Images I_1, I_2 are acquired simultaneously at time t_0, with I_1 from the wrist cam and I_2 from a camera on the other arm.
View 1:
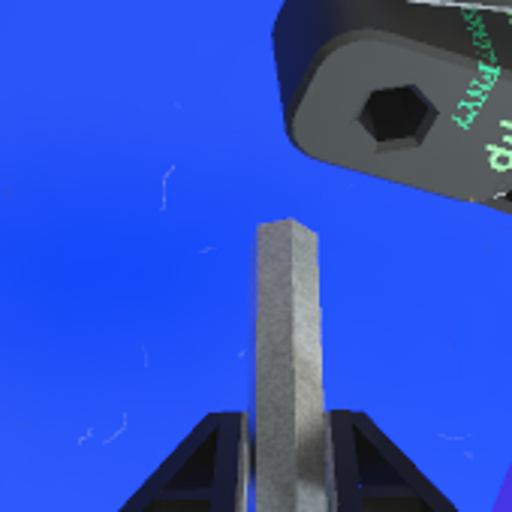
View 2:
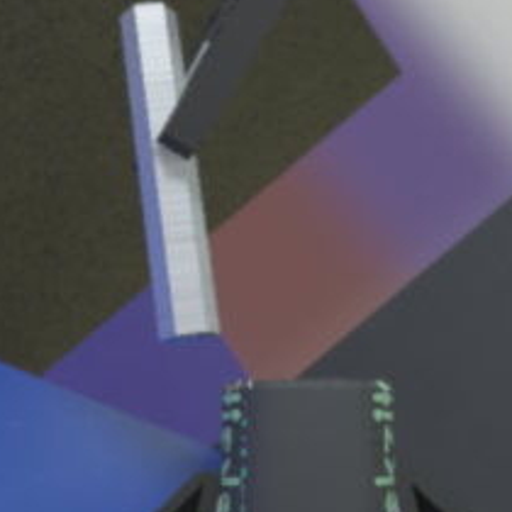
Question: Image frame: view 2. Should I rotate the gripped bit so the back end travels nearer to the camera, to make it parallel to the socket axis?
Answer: yes
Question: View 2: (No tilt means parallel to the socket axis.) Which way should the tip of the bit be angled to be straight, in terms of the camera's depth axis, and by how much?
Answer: Away from the camera, 2°
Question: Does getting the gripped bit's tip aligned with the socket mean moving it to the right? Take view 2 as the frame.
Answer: yes
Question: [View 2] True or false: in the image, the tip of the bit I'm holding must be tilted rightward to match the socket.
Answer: False
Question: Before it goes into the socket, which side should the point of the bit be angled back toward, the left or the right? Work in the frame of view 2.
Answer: It should be angled back toward the left.
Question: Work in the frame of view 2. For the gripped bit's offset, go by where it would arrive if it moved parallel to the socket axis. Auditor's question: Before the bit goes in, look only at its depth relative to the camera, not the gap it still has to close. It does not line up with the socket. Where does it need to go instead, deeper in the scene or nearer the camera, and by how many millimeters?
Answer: Nearer the camera, 11.1 mm
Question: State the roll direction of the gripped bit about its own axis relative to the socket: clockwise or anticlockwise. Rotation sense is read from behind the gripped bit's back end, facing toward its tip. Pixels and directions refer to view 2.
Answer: anticlockwise
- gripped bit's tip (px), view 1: (283, 237)
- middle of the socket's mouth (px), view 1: (394, 119)
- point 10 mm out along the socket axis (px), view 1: (405, 163)
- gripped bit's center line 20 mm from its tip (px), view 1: (284, 356)
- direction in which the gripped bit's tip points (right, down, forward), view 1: [-0.01, -0.64, 0.77]
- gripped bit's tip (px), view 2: (190, 340)
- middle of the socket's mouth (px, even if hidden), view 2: (303, 390)
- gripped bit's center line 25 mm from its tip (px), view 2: (171, 195)
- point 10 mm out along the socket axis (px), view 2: (303, 325)
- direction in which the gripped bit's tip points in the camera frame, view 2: [0.16, 0.94, -0.31]
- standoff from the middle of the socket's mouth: 8.8 mm
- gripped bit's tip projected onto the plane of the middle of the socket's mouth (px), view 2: (188, 395)
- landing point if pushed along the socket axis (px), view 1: (277, 197)
